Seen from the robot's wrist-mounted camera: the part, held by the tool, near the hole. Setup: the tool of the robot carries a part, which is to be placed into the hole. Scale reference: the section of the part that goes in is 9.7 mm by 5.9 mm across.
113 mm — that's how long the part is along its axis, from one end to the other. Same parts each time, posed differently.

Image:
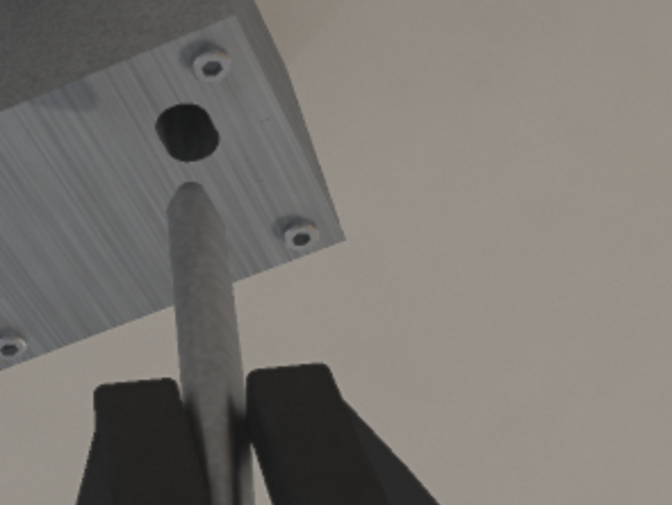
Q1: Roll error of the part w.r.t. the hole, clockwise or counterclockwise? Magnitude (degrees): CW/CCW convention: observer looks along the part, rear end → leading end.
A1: counterclockwise, 2°
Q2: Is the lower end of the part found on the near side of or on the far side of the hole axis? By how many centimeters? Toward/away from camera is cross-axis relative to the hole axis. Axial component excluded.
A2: far side, 0.07 cm
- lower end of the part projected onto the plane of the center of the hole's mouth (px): (179, 138)
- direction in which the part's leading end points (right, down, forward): [0.00, -0.63, 0.78]

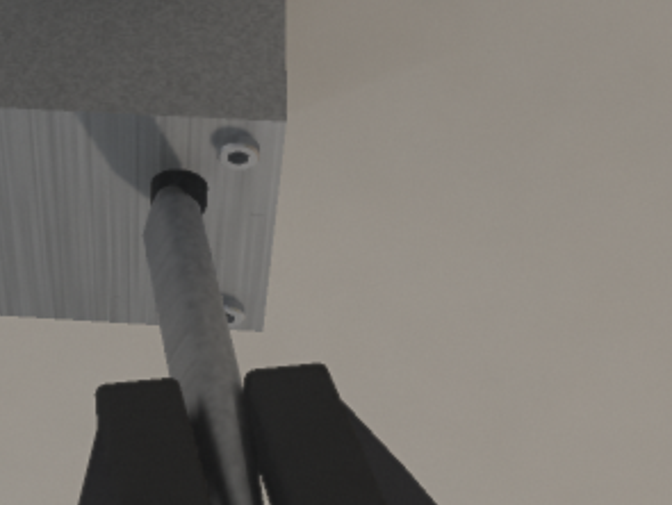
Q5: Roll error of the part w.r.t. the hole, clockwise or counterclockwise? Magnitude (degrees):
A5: clockwise, 23°
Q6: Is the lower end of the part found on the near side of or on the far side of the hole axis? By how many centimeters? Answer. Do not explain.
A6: far side, 0.04 cm
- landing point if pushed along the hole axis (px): (167, 196)
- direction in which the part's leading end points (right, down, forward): [-0.09, -0.61, 0.79]
